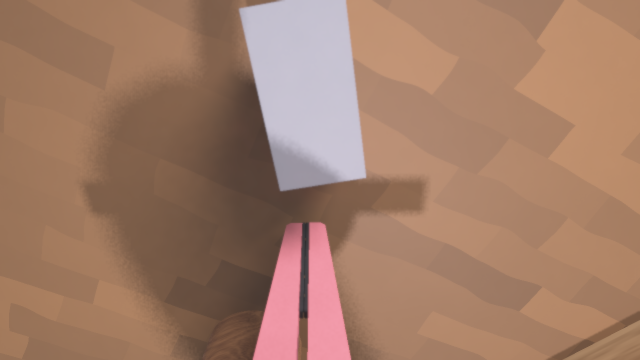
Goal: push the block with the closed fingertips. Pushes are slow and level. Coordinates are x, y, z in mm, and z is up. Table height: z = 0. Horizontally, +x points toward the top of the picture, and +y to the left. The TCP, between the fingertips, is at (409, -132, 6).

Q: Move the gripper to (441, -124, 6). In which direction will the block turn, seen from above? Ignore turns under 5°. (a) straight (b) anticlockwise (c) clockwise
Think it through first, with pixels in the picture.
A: The push goes from (306, 226) to (284, 151).
In the picture, it goes mostly up.
The center of mass is at (309, 94). Projected to the push's height, it's at (310, 90).
The push's line passes left of the center of mass.
Pushing up, left of the center of mass, turns it clockwise.
Answer: c

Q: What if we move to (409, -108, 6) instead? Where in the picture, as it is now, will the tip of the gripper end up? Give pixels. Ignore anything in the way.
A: (247, 226)
